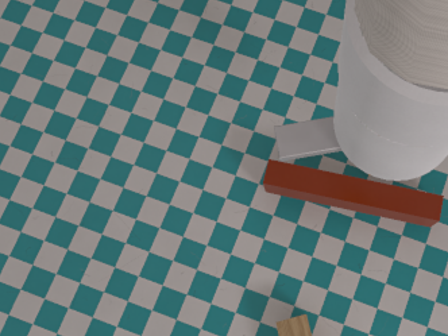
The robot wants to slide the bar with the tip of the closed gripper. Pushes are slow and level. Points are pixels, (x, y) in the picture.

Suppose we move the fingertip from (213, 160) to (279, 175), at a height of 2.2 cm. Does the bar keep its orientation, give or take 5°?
Yes

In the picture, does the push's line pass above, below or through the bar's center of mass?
Through it

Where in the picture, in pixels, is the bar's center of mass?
(351, 193)

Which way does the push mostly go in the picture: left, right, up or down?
right
